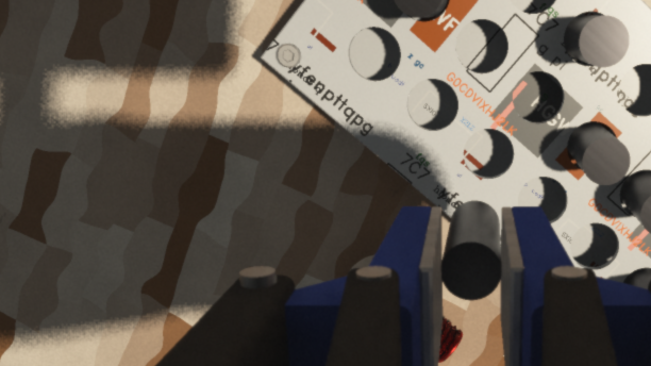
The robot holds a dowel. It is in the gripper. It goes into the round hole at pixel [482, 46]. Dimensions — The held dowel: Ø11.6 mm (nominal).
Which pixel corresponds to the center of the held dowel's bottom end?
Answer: (475, 224)
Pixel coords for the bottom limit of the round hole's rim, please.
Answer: (482, 73)
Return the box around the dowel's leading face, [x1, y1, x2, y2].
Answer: [450, 200, 499, 248]
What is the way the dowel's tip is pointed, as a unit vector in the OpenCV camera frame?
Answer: [0.02, -0.28, 0.96]
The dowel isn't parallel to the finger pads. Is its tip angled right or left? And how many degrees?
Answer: right, 1°
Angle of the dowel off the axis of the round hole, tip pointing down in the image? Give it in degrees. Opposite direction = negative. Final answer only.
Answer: +1
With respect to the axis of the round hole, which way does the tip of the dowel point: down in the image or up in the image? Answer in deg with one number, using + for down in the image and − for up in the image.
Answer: +1
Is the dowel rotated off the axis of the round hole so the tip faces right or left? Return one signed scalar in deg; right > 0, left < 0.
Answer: +1
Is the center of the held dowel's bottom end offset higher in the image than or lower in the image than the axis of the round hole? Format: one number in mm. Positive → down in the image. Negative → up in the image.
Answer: +38.9
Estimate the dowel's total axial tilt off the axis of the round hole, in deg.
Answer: 2°
